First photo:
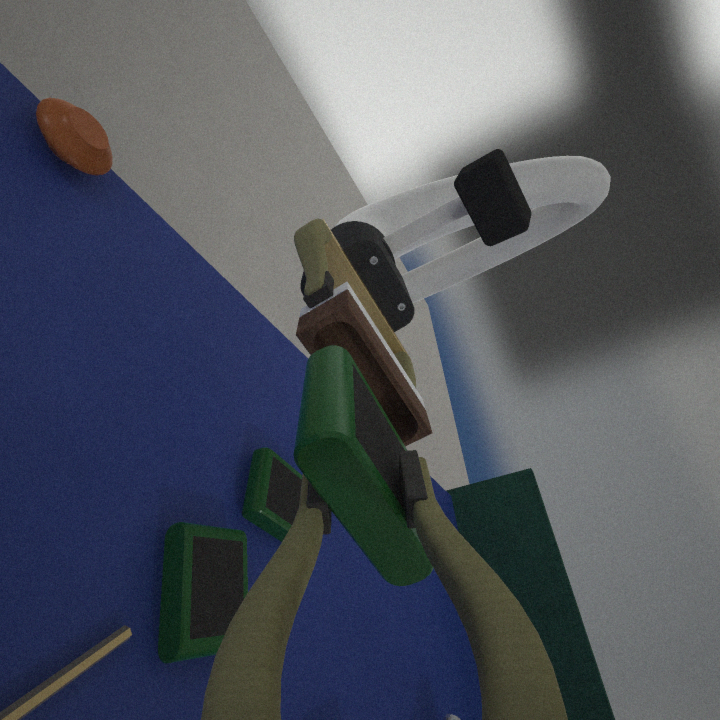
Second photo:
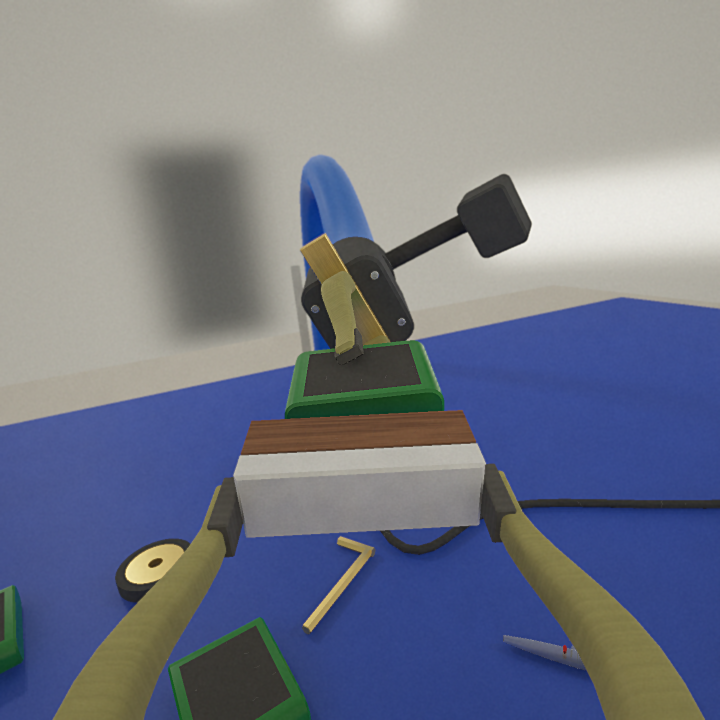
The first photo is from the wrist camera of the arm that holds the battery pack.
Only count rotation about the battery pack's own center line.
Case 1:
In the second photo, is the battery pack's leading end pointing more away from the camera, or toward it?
Toward
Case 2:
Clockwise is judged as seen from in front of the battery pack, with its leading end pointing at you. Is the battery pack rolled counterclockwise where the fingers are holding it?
No
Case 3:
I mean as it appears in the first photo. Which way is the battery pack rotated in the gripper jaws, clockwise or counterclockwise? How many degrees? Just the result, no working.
Counterclockwise, 24 deg
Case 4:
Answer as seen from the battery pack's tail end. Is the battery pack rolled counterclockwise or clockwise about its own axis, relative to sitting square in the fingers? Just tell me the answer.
Counterclockwise
